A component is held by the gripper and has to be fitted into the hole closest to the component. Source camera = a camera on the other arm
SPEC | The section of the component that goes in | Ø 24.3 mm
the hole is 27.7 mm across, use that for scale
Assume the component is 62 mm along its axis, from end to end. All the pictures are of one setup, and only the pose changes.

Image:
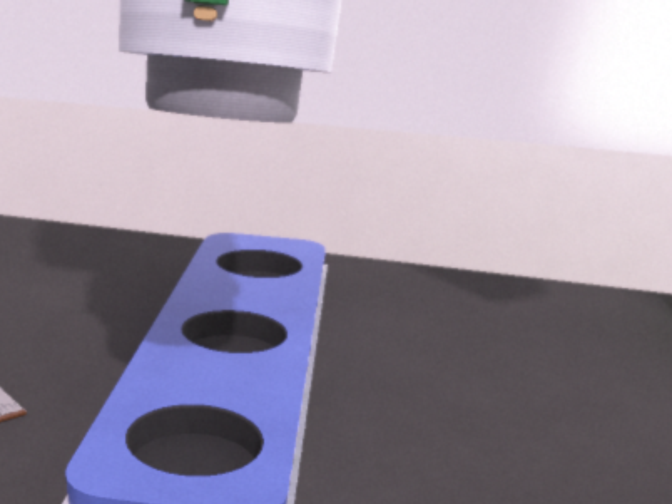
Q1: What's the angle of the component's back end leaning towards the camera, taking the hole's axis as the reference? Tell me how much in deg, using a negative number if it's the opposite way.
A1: -6

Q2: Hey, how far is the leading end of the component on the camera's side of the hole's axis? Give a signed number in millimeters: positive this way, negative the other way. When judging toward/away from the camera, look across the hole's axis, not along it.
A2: 0.1

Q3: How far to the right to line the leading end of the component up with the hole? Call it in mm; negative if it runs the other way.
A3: -2.5

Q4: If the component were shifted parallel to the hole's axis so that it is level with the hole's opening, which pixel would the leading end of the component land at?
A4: (206, 438)

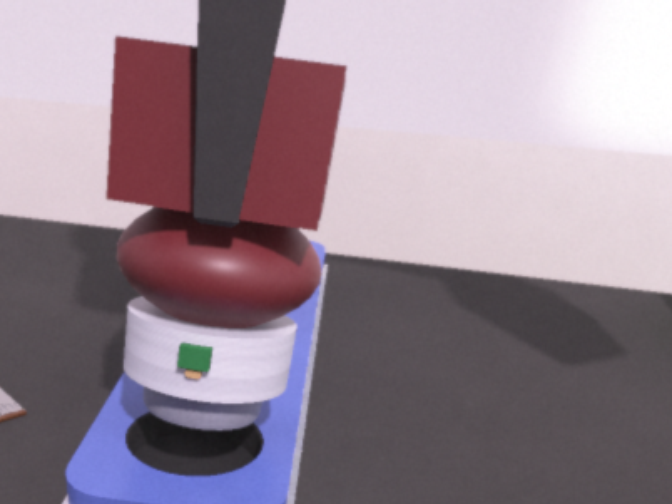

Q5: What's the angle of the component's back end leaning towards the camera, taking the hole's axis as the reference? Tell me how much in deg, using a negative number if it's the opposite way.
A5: -9

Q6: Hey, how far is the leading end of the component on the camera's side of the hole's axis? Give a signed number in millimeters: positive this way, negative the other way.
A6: -2.4

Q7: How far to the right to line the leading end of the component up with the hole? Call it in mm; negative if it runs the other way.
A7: -1.1

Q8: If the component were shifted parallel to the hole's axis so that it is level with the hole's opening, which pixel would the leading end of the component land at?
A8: (200, 431)

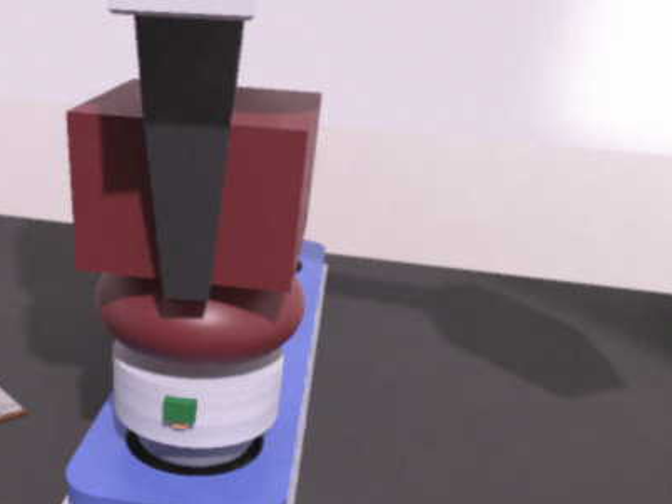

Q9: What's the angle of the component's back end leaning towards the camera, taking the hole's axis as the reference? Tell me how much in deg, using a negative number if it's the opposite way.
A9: 0

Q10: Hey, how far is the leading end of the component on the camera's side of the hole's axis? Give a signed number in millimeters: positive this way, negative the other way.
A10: -0.5

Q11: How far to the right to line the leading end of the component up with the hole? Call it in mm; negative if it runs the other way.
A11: -0.1

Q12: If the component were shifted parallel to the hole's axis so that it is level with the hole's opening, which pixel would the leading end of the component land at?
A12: (195, 436)

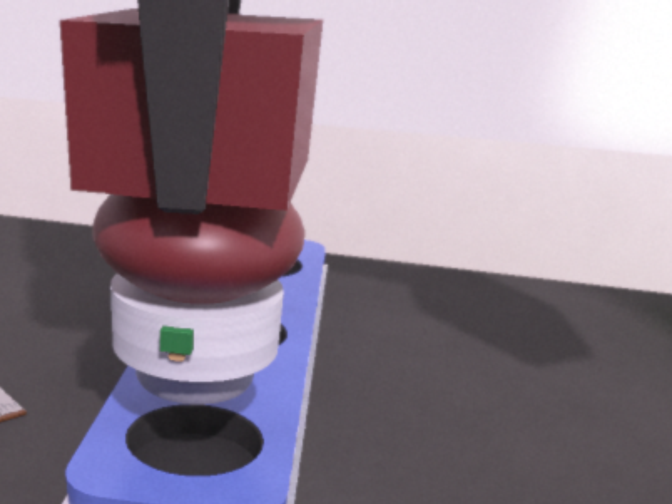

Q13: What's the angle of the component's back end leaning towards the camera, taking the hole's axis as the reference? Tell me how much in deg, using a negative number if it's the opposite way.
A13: 0

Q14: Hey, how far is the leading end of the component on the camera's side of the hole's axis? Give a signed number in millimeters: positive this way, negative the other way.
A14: -6.2

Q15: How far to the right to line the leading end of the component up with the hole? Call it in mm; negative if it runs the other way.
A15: 0.4

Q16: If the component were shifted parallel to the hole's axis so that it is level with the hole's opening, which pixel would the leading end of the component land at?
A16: (193, 422)

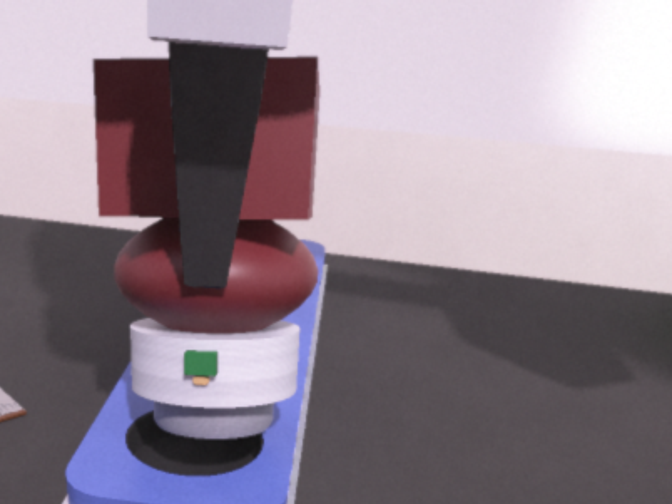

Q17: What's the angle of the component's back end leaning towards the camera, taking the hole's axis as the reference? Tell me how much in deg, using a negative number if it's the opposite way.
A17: -14

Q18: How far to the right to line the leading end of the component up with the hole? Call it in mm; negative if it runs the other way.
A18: -3.7

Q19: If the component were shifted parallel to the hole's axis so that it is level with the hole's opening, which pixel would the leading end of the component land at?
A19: (212, 438)

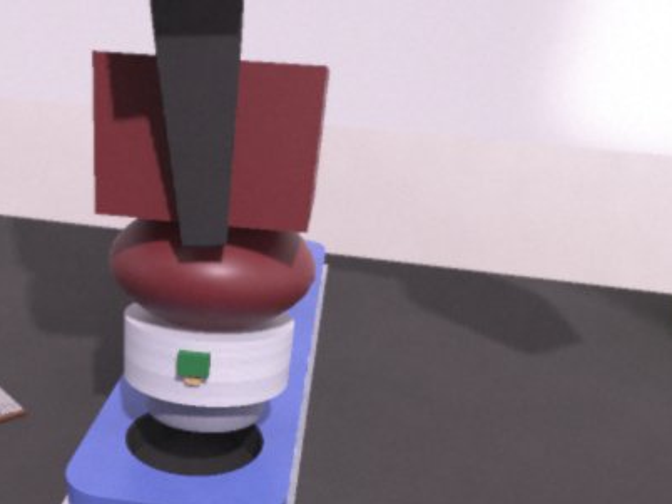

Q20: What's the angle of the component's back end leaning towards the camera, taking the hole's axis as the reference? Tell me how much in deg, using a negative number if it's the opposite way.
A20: -6

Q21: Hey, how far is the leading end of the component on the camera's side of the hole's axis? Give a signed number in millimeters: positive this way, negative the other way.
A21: -3.0

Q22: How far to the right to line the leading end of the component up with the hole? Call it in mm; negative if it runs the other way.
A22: -1.7

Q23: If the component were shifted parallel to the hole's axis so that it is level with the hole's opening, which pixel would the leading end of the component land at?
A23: (203, 430)
